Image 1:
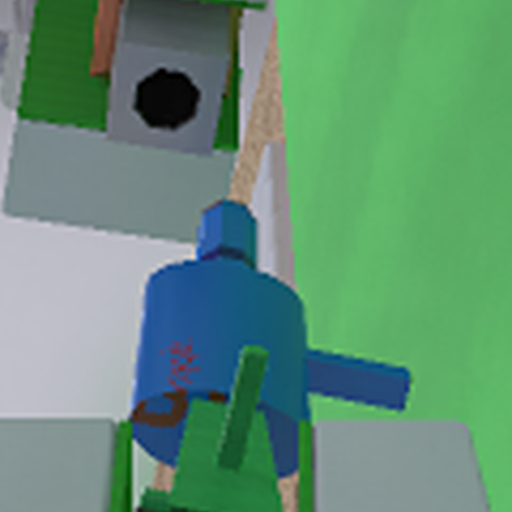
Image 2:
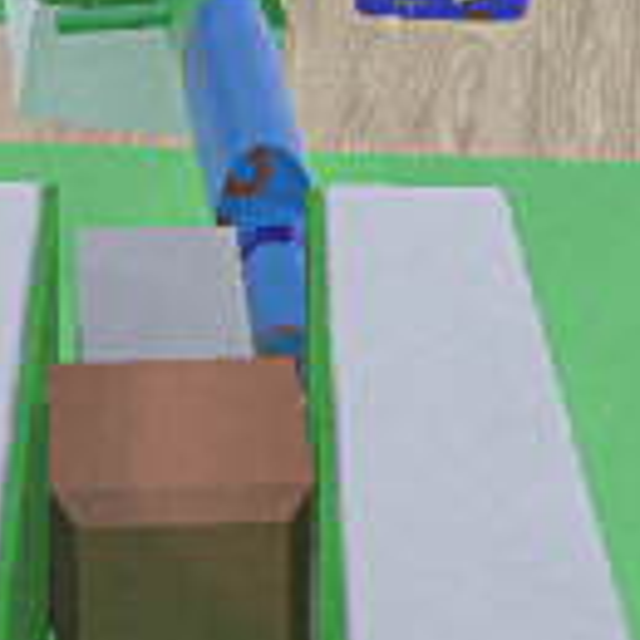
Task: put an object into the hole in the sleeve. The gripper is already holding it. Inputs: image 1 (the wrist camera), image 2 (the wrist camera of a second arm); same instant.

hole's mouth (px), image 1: (166, 99)
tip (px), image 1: (228, 225)
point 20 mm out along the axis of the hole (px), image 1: (162, 223)
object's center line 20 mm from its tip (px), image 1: (223, 349)
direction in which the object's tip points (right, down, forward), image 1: [0.00, -0.29, 0.96]
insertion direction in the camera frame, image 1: [-0.02, -0.33, 0.94]
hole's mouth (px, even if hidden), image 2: (155, 298)
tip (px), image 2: (298, 362)
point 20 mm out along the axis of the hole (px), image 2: (139, 115)
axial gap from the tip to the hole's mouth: 3.4 mm
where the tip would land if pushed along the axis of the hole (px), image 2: (304, 397)
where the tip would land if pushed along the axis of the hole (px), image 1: (227, 204)
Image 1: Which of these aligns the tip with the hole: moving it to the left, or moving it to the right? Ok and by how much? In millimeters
left, 4.4 mm
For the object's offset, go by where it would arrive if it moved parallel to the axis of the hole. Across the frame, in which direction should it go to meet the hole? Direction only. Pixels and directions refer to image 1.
left
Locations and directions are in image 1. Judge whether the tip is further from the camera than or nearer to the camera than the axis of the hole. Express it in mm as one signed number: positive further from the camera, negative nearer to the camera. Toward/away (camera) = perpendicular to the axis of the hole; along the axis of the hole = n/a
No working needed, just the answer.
8.0
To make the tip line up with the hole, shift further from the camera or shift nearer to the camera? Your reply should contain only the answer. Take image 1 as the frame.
nearer
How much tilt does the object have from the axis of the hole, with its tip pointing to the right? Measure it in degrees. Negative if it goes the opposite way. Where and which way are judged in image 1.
1.2
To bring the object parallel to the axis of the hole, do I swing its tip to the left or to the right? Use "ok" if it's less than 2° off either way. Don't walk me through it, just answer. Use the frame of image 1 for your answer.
ok
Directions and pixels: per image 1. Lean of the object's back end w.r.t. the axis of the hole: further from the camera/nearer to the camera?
nearer
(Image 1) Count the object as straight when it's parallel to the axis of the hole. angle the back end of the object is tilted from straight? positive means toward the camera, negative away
+2.6°
